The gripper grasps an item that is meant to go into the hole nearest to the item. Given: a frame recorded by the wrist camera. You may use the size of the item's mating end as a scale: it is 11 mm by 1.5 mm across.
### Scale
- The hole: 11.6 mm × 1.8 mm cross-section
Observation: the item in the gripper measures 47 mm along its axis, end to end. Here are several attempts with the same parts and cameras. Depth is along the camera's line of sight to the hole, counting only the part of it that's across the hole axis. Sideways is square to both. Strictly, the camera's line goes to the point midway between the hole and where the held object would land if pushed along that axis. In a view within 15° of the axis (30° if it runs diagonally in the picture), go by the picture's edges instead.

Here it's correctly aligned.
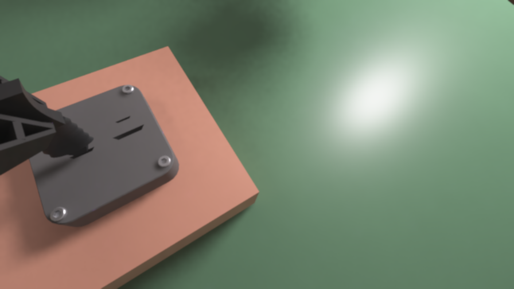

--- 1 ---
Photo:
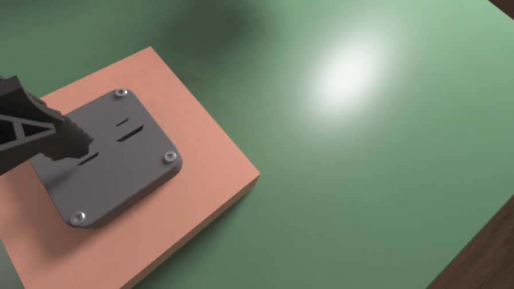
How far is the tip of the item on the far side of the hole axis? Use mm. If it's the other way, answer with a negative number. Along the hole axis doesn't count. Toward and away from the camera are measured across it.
0.0
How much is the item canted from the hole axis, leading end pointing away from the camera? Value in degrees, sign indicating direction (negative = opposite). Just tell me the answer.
-5.1
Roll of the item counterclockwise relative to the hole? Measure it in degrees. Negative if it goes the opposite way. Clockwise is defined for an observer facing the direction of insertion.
-3.3
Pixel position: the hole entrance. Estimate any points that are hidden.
x=88, y=159
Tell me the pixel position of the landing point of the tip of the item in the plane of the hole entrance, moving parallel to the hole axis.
x=89, y=159
